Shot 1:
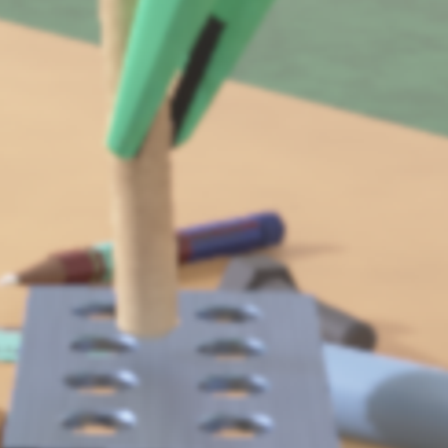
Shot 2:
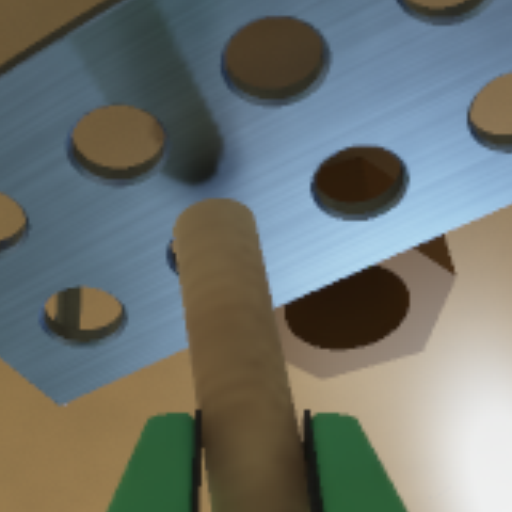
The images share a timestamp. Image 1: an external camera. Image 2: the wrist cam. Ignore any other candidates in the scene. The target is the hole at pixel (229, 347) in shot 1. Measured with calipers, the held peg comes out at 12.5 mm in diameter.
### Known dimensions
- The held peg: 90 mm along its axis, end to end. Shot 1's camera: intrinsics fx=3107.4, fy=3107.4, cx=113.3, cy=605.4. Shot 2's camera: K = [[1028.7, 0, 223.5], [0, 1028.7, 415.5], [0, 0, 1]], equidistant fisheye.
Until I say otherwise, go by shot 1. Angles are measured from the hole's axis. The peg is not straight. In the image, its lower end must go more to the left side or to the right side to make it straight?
left
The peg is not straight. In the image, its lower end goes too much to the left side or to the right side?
right
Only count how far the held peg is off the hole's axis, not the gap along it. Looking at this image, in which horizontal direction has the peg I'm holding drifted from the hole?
To the left.
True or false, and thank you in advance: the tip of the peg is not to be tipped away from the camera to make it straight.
True
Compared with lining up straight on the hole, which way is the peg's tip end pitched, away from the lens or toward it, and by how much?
Away from the lens, 2°
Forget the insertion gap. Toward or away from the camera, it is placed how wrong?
Too much toward the camera
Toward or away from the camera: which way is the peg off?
Toward the camera
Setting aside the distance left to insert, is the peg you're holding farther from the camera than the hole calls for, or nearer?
Nearer
